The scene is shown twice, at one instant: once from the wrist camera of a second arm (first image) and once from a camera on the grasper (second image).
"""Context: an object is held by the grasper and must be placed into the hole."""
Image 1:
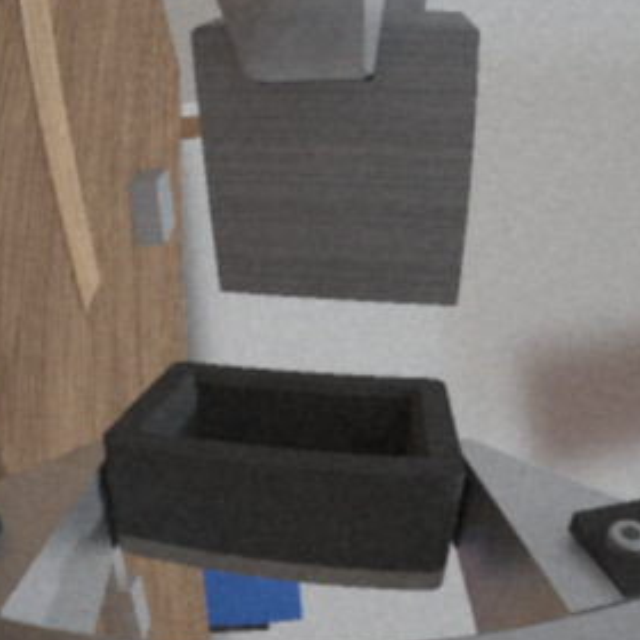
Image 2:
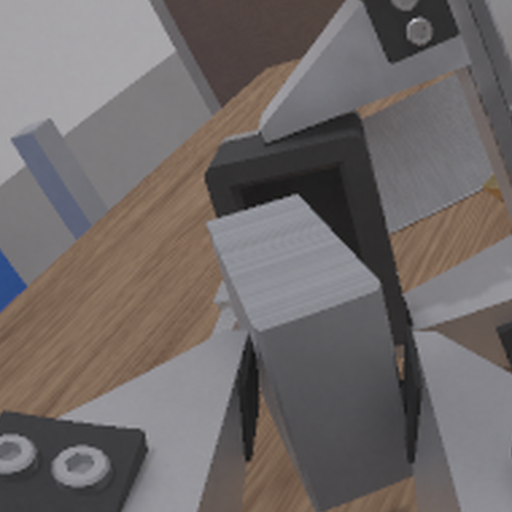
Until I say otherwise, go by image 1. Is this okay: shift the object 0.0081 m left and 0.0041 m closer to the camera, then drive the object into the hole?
Not yet. Tilt the object's rear end 2 degrees right and 19 degrees farther from the camera, pivoting on its leading end. Then make that move, and push it straight in.

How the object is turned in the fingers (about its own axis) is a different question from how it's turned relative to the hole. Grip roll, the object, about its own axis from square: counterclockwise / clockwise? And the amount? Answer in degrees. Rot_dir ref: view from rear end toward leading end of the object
13 degrees counterclockwise
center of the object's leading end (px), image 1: [342, 272]
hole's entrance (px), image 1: [292, 410]
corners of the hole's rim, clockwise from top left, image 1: [195, 374], [412, 390], [418, 452], [151, 427]
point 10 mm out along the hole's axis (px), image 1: [292, 359]
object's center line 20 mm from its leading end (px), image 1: [341, 163]
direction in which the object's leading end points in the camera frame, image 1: [0.05, 0.89, 0.46]
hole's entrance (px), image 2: [311, 263]
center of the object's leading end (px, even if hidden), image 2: [274, 292]
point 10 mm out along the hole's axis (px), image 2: [310, 283]
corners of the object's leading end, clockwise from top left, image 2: [210, 223], [293, 197], [332, 351], [258, 377]
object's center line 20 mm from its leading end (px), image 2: [302, 339]
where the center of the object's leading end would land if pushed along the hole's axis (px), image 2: [283, 239]
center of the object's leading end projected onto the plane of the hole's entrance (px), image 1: [336, 402]

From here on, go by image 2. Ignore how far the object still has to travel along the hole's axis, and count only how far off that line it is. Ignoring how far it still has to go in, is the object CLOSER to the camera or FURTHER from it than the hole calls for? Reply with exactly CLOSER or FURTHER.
CLOSER

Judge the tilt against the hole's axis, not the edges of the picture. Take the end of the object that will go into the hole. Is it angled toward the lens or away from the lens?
Away from the lens

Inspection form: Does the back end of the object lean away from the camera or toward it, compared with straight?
The back end leans 7° toward the camera.
